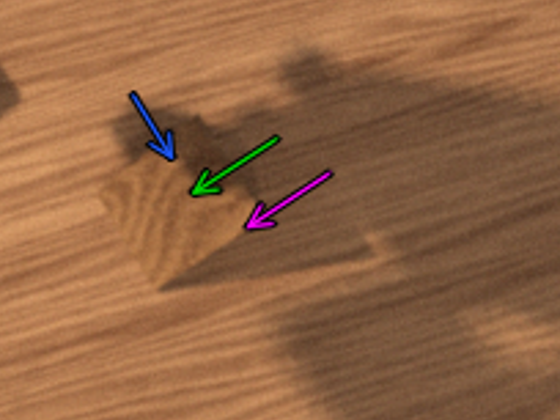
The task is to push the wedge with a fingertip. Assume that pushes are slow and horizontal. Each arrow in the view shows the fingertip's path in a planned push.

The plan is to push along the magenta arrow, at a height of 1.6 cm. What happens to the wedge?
It slides, and turns clockwise by about 20° (seen from above).
